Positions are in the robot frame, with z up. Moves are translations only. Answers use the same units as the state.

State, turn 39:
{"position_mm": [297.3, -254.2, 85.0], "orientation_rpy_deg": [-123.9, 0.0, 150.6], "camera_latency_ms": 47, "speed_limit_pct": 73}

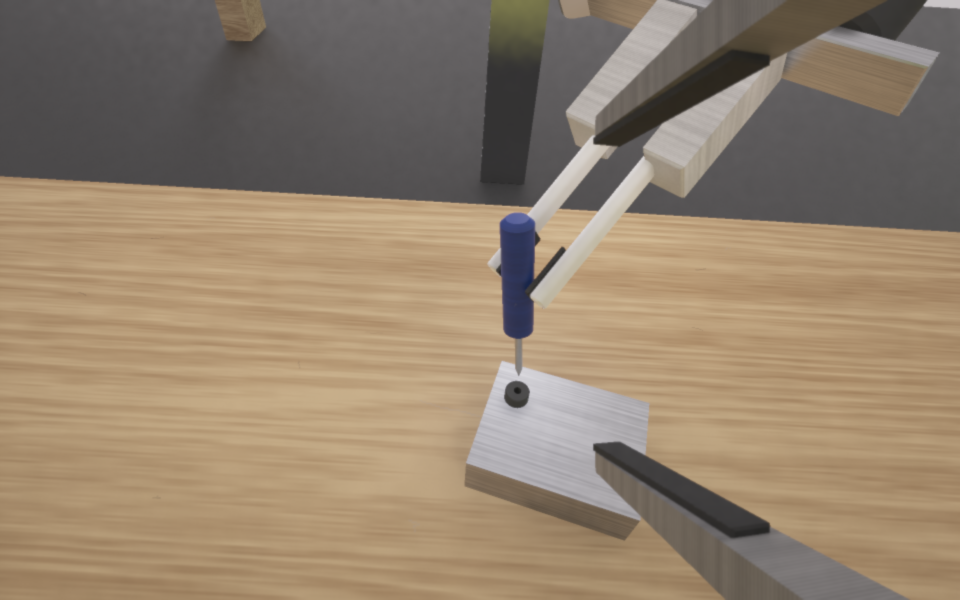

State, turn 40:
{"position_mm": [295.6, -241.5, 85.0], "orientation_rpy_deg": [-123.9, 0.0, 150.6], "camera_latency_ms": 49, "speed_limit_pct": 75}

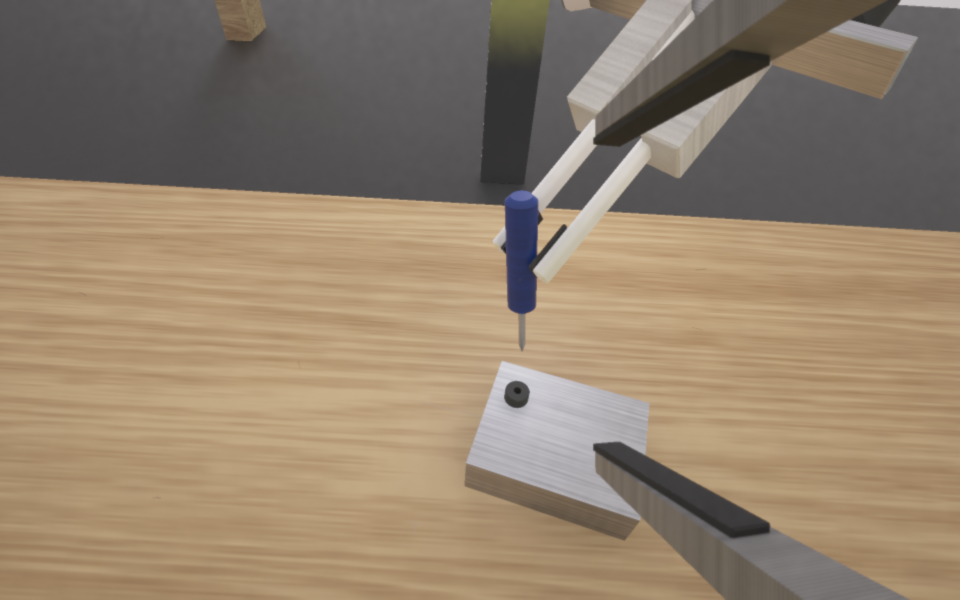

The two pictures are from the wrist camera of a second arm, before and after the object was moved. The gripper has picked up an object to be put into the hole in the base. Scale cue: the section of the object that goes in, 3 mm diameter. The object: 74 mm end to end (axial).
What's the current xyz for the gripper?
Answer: [295.6, -241.5, 85.0]
